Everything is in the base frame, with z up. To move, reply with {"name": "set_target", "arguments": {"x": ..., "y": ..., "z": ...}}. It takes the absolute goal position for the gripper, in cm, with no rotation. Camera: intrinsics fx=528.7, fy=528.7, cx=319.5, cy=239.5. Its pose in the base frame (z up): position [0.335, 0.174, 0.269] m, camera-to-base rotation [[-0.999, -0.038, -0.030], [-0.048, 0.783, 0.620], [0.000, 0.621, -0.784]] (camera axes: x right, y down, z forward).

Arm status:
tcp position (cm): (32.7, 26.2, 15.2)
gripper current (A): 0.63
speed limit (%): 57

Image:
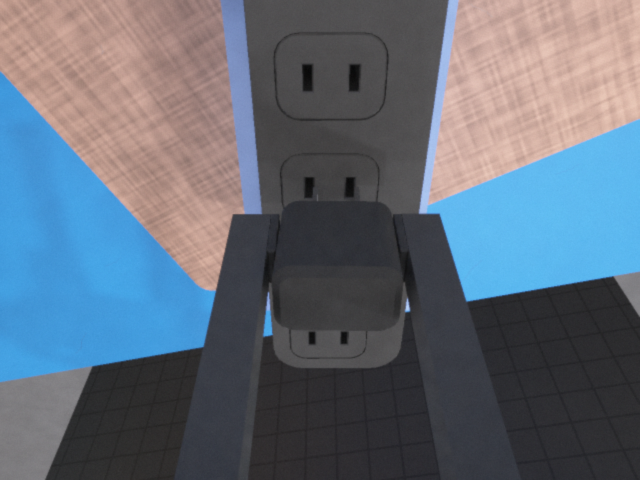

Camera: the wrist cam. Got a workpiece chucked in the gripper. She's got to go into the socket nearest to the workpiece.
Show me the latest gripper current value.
0.63 A
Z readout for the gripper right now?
15.2
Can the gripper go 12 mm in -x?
{"name": "set_target", "arguments": {"x": 31.5, "y": 26.2, "z": 15.2}}
